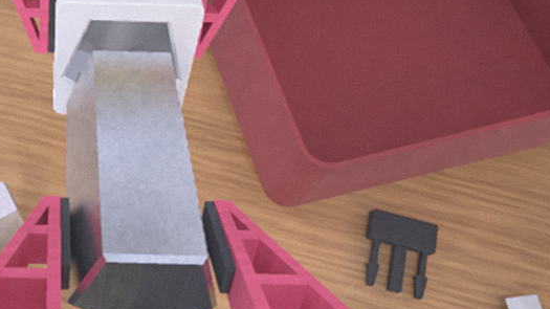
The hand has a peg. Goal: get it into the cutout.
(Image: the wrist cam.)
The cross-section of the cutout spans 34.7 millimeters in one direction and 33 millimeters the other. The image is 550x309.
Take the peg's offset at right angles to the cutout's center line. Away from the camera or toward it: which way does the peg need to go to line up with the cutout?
toward
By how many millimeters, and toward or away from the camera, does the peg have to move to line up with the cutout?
3.9 mm toward the camera.
